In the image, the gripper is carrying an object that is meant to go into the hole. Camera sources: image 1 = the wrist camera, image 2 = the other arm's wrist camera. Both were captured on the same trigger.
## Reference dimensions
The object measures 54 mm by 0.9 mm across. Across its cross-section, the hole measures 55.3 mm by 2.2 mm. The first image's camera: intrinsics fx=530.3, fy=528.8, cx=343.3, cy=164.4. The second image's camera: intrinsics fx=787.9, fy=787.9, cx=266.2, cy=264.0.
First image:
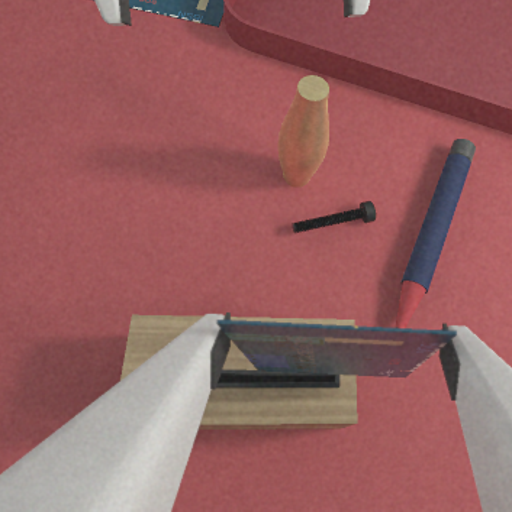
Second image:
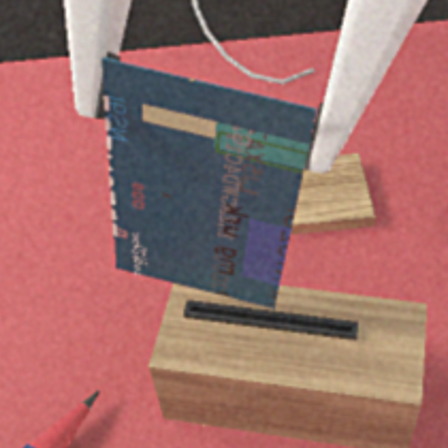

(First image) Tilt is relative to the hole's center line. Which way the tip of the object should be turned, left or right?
It should be turned to the left.
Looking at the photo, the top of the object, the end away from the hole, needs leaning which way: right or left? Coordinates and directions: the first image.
right
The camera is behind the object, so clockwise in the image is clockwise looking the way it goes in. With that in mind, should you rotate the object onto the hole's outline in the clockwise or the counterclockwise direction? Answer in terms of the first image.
Rotate it in the counterclockwise direction.
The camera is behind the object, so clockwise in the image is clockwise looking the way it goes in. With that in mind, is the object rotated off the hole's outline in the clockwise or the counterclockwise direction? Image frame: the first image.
It's rotated off in the clockwise direction.
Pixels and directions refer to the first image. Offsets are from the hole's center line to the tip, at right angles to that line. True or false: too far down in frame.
False
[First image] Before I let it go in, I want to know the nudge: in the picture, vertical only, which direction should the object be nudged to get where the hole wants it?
Down
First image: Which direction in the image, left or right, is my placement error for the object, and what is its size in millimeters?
Right, 24.7 mm
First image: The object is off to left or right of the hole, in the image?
Right
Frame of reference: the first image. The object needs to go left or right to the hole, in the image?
Left
